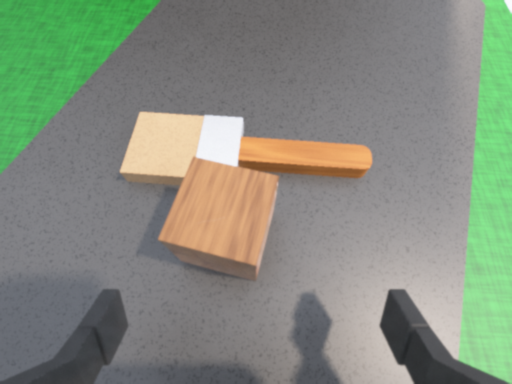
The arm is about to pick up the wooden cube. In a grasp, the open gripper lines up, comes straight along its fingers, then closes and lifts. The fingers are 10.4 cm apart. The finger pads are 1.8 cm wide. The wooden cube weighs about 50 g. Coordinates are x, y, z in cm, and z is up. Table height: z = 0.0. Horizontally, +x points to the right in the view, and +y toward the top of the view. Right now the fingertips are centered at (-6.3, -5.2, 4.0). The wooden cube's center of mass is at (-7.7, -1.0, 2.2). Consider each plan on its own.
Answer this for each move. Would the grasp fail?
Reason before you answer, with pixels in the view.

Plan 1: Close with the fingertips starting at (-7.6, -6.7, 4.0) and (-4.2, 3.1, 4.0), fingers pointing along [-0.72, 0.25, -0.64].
Open fingertips: (218, 350) and (293, 138)
Their height above the table: 4.0 cm
Way in: clear.
The fingers overlap it by 0.5 cm from their tips.
Width at the pads: 4.3 cm
Once gripped, the pads press on it head-on.
Weight: about 50 g
Center of mass: (226, 222)
The pads can hold that.
Answer: No.

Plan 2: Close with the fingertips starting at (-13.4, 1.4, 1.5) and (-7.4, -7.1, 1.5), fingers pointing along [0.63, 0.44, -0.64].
Open fingertips: (132, 187) and (229, 355)
Their height above the table: 1.5 cm
Way in: clear.
The fingers overlap it by 0.5 cm from their tips.
They meet a corner or a slope.
That's too steep for friction to hold.
Answer: Yes.

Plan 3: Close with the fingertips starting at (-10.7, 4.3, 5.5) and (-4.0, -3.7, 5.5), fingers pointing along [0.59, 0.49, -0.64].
Open fingertips: (164, 99) and (313, 260)
Their height above the table: 5.5 cm
Way in: clear.
Between the pads: nothing. They close 0.6 cm to the side of it.
Answer: Yes.
